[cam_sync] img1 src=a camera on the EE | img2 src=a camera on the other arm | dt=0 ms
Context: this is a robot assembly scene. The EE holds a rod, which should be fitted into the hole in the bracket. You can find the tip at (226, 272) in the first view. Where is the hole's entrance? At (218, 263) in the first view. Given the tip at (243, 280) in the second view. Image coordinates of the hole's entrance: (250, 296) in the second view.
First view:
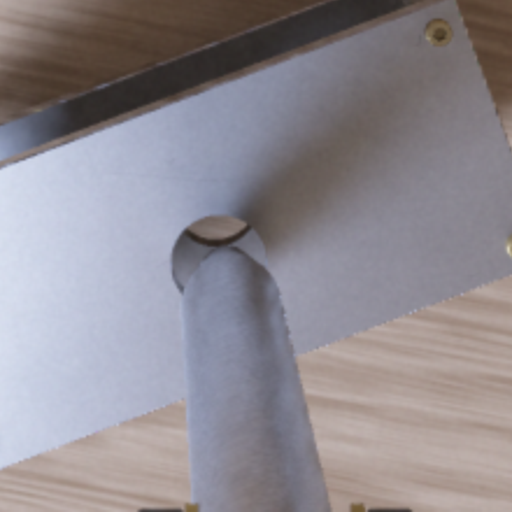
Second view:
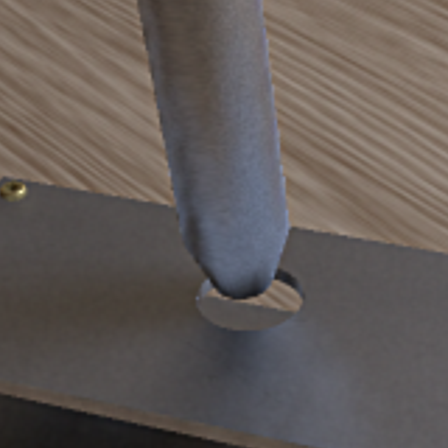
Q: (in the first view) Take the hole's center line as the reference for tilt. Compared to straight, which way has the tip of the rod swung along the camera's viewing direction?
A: Away from the camera
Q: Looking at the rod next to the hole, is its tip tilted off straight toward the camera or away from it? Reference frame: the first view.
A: Its tip is tilted off away from the camera.
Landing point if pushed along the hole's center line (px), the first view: (225, 263)
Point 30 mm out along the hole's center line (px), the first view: (225, 375)
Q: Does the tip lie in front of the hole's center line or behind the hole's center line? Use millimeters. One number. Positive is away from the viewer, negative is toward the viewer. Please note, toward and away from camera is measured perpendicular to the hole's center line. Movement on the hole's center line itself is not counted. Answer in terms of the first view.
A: 0.1
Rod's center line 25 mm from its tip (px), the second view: (225, 164)
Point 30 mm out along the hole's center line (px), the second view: (241, 154)
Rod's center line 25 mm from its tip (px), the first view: (238, 357)
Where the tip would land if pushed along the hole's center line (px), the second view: (244, 293)
